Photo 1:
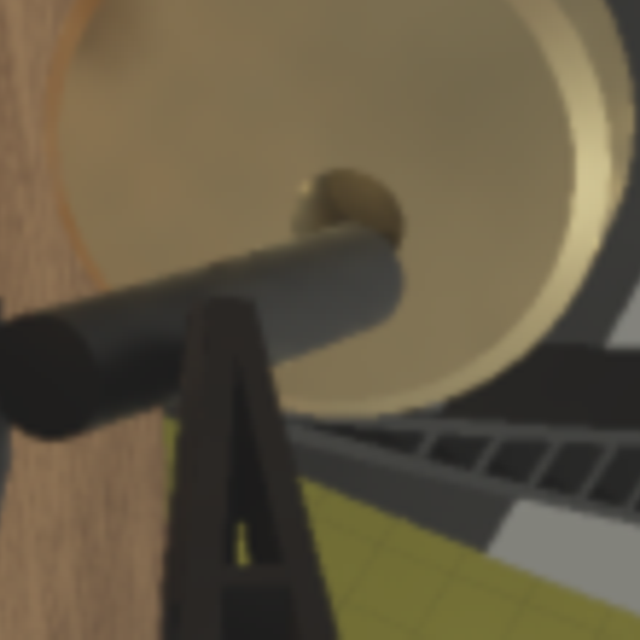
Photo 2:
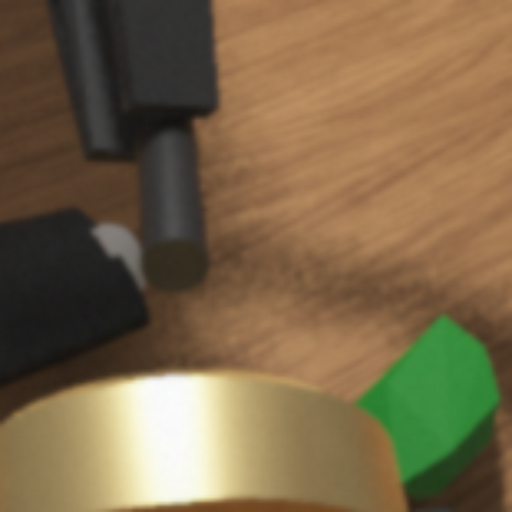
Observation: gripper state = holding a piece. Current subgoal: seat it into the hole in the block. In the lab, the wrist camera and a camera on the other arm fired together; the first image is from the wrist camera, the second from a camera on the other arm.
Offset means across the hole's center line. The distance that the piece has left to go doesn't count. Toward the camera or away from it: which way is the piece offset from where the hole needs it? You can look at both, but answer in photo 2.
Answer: Toward
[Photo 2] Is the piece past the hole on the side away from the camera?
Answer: No
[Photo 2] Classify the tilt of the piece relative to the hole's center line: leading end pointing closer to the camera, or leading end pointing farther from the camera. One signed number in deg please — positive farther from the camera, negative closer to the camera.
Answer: -16
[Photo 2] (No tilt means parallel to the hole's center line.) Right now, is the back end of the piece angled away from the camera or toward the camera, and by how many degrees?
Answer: Away from the camera, 16 degrees
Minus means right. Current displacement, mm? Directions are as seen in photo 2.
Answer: -6 mm
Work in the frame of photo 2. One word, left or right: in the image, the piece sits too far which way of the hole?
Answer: right
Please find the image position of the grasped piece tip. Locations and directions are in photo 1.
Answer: (353, 278)
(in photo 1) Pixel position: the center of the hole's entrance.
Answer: (347, 223)
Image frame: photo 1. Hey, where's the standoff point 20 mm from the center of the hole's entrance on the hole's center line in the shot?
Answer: (277, 303)
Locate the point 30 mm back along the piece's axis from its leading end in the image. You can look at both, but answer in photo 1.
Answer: (122, 353)
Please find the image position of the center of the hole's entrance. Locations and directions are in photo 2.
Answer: (139, 454)
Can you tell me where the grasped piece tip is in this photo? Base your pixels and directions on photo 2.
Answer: (175, 265)
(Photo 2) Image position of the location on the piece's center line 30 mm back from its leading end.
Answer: (166, 134)
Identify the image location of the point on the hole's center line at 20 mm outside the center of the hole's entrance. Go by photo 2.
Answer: (127, 309)
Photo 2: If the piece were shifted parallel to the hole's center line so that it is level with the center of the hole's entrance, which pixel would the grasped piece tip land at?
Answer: (194, 430)
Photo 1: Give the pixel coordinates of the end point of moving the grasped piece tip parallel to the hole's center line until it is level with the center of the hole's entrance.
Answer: (424, 187)
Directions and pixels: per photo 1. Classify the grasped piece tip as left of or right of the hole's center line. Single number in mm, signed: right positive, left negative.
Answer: 7
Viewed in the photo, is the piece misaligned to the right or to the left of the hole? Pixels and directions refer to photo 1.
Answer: Right
